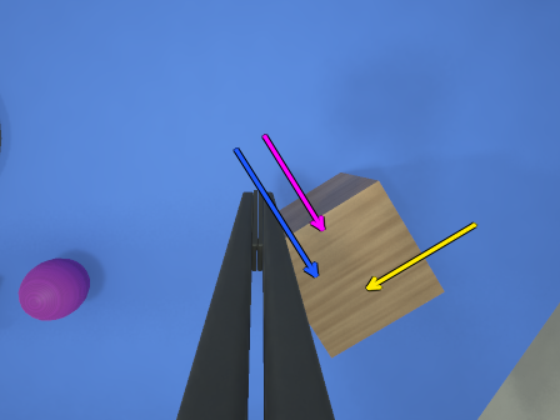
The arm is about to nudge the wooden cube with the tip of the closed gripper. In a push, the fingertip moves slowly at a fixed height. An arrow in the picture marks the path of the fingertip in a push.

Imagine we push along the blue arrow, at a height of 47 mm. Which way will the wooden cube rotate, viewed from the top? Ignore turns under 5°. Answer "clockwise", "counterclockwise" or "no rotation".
counterclockwise
